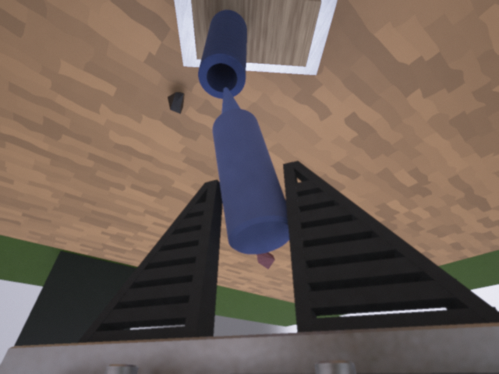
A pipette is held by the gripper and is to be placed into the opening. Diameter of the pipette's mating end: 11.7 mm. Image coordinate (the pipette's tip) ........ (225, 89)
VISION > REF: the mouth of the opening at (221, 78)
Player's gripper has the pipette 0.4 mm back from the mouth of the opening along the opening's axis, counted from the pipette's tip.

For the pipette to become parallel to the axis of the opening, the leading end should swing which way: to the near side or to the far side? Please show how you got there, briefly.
Leading end at (225, 89)
50 mm back along its center line: (243, 160)
If it were straight, that would be at (216, 168)
The difference has a component of 10.2 px to the near side
At about 1.96 px/mm, that's 10.2 / 1.96 = 5.2 mm
Its rear end leans asin(5.2 / 50) = 6° that way, so its leading end points to the far side
=> Near side

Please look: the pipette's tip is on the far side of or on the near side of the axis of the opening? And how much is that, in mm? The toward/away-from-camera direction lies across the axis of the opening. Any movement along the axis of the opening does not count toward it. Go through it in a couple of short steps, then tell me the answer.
Leading end at (225, 89), opening at (221, 78)
Gap along the axis ≈ 0.4 mm
Pushed straight in, it lands at (225, 89)
Its miss has a component of 9.9 px to the far side
Scale that way ≈ 1.98 px/mm
Offset = 9.9 / 1.98 = 5.0 mm
=> Far side, 5.0 mm

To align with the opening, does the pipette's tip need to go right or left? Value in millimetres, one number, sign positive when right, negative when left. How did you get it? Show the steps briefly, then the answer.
Leading end at (225, 89), opening at (221, 78)
Gap along the axis ≈ 0.4 mm
Pushed straight in, it lands at (225, 89)
Its miss has a component of 5.3 px right
Scale that way ≈ 2.18 px/mm
Offset = 5.3 / 2.18 = 2.4 mm
=> -2.4

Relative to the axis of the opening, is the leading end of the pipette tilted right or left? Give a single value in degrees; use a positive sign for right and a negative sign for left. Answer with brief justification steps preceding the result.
Leading end at (225, 89)
50 mm back along its center line: (243, 160)
If it were straight, that would be at (216, 168)
The difference has a component of 24.6 px right
At about 2.88 px/mm, that's 24.6 / 2.88 = 8.5 mm
Its rear end leans asin(8.5 / 50) = 10° that way, so its leading end points left
=> -10

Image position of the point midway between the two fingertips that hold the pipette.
(251, 176)

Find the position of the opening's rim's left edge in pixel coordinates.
(206, 75)

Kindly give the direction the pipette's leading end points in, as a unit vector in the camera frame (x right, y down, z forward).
[-0.18, -0.73, 0.66]
